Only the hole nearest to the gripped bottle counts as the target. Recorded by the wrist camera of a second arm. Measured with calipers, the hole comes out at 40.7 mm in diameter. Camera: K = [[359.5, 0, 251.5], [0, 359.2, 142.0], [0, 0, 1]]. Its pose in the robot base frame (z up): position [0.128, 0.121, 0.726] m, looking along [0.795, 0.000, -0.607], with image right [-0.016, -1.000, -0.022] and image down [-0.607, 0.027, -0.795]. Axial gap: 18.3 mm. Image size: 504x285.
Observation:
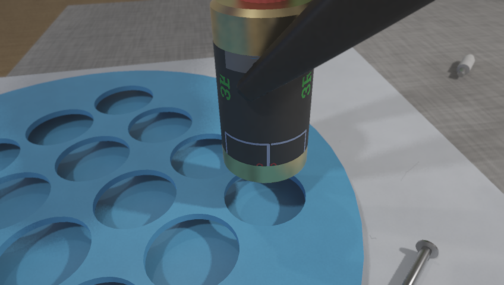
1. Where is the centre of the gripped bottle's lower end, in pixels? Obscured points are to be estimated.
(264, 158)
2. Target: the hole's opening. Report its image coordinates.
(264, 194)
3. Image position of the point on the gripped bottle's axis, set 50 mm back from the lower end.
(264, 59)
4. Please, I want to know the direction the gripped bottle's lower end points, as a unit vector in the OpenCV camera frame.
[0.02, 0.81, 0.58]
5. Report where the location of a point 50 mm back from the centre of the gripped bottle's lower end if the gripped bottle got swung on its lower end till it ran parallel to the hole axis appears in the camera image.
(264, 61)
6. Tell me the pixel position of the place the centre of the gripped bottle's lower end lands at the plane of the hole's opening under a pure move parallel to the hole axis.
(264, 185)
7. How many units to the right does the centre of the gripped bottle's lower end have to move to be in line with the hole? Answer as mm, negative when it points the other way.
-0.1
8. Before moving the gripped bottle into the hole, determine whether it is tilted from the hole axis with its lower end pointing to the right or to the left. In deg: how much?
0°
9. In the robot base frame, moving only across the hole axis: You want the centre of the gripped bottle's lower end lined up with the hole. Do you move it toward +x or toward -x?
-x
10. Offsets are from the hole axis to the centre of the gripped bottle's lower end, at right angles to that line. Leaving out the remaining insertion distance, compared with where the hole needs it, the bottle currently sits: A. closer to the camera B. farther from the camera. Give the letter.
B
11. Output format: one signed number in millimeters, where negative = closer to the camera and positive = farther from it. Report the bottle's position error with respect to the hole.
5.9
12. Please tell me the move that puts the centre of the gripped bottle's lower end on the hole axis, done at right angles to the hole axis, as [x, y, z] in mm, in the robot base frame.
[-5.9, 0.3, 0.0]
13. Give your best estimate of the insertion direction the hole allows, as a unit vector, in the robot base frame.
[0.00, 0.00, -1.00]
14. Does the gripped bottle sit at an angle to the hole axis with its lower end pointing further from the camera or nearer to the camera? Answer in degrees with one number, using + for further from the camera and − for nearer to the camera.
-2
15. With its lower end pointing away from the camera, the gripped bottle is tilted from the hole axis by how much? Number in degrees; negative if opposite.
-2
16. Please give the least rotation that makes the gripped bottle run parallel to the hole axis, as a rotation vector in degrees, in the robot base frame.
[0, -2, 0]
